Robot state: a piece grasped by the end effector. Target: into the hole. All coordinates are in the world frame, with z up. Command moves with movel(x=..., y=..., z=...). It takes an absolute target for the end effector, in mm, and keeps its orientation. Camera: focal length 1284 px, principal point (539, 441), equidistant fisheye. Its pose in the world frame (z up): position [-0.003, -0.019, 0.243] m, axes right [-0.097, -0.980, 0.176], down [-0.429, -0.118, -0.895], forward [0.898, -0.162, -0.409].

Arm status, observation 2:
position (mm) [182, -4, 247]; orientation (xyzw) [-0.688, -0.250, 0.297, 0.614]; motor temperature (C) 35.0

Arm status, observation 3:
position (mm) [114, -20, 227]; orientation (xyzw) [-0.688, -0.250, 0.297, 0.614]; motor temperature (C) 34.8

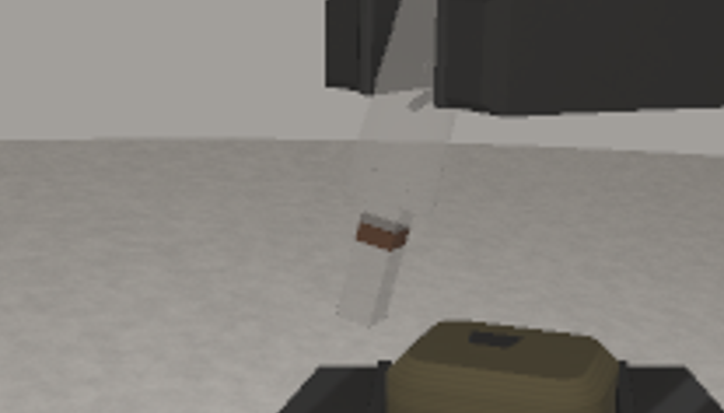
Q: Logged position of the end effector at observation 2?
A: [182, -4, 247]
